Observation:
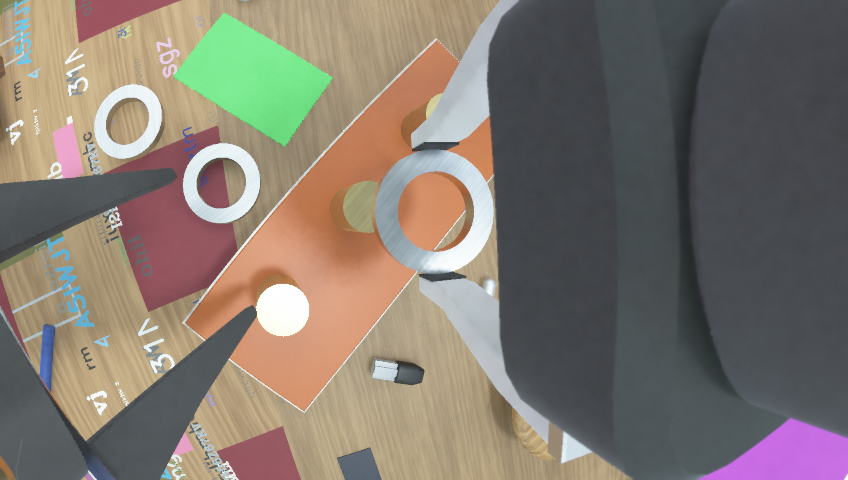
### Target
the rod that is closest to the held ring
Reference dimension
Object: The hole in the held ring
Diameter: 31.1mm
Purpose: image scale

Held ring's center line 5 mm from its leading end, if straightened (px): [434, 211]
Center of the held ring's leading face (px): [430, 211]
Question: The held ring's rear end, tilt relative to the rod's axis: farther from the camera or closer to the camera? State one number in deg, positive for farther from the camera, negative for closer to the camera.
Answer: -4
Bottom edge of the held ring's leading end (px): [435, 270]
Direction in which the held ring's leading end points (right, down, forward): [-0.30, -0.05, 0.95]
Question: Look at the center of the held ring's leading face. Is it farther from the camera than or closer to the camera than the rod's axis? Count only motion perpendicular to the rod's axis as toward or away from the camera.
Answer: Farther
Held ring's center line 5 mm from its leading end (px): [434, 211]
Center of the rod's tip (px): [368, 206]
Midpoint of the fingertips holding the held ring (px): [431, 211]
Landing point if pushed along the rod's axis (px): [404, 213]
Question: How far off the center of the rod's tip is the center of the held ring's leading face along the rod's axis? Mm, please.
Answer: Hard to tell when looking along the axis: probably 24 to 45 mm. A side view would settle it.
